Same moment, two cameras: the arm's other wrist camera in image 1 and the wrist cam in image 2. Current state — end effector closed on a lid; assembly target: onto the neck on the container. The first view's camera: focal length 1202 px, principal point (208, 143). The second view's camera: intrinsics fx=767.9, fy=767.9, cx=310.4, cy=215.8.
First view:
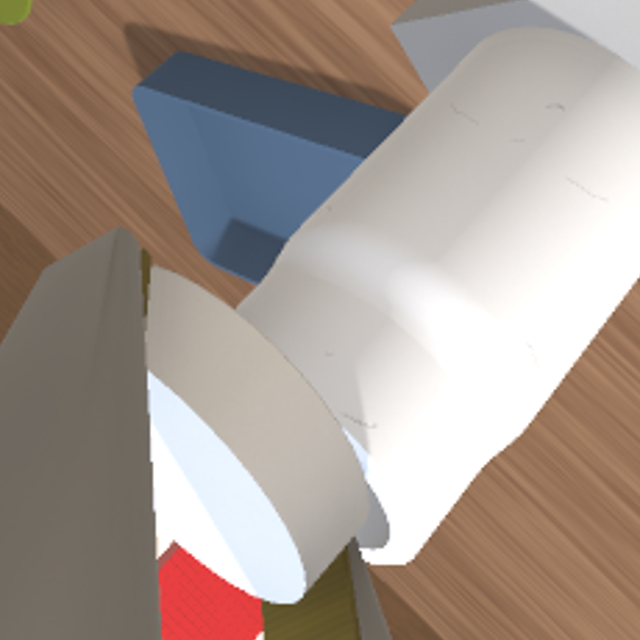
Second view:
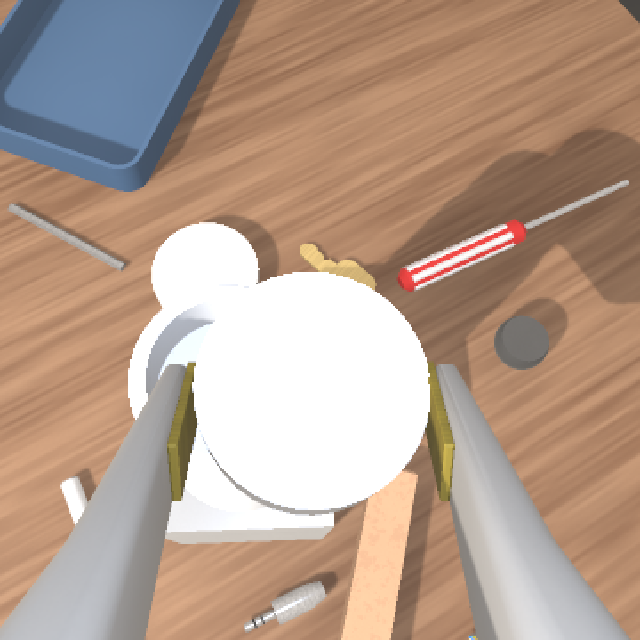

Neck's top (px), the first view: (291, 462)
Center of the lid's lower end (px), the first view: (230, 399)
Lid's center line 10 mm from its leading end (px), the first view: (184, 445)
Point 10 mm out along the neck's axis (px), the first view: (251, 508)
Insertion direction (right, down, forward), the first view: [0.65, -0.60, 0.46]
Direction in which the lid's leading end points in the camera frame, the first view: [0.67, -0.58, 0.47]
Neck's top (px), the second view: (224, 373)
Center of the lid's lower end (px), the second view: (308, 397)
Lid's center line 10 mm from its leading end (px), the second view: (311, 387)
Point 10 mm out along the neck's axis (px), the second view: (221, 363)
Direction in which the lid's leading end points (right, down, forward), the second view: [-0.07, 0.42, 0.90]
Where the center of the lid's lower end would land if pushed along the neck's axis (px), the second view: (308, 401)
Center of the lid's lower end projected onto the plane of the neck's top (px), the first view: (252, 374)
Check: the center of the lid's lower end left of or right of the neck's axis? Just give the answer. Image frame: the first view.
Left
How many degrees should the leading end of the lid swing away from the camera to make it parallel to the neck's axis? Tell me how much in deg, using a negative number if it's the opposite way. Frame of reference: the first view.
-1
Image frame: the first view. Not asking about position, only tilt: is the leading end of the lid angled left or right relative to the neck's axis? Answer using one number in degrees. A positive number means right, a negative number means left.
2
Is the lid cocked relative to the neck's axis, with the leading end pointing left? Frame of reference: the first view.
No
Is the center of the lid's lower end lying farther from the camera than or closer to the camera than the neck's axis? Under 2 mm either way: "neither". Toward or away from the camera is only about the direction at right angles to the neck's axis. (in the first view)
Closer
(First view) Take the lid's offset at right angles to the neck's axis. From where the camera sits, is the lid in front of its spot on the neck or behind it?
in front
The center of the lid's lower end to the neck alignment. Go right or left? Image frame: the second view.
Left
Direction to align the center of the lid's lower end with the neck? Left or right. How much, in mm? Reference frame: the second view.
20.4 mm left
